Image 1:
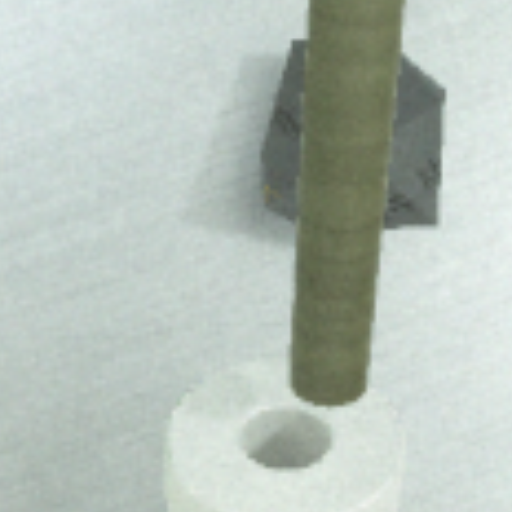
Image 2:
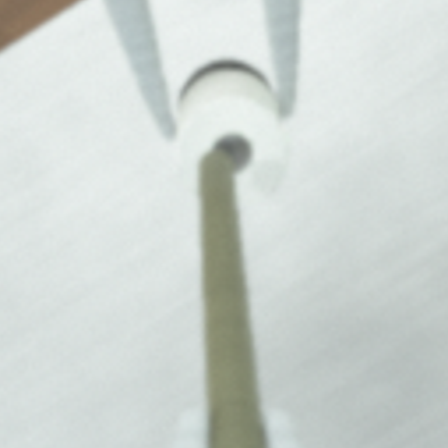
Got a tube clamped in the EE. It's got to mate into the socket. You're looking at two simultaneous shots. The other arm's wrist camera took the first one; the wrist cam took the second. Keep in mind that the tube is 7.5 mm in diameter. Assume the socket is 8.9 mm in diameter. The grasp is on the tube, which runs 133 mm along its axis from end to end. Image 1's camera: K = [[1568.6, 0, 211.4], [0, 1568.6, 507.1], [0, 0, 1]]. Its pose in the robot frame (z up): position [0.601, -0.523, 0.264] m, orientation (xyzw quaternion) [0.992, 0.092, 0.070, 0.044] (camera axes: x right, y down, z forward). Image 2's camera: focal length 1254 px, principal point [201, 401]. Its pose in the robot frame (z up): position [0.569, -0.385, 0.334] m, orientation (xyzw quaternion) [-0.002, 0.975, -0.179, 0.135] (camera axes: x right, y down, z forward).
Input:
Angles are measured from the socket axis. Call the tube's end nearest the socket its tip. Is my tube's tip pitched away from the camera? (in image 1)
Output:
No.
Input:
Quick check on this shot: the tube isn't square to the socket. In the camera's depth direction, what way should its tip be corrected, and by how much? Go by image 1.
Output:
Away from the camera, 3°
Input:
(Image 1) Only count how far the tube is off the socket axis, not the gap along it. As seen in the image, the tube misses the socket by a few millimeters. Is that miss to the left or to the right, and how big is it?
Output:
To the right, 3.8 mm
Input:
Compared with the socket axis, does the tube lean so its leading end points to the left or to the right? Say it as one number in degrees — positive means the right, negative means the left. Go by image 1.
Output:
0
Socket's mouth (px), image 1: [285, 435]
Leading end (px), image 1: [328, 381]
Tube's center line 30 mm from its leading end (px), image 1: [349, 96]
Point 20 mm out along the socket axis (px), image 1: [292, 273]
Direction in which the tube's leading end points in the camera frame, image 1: [-0.01, 0.72, 0.70]
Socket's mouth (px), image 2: [232, 154]
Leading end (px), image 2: [215, 167]
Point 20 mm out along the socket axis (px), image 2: [236, 182]
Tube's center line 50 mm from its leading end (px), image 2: [222, 261]
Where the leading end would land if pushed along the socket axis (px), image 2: [214, 157]
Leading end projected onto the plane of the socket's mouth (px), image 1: [324, 436]
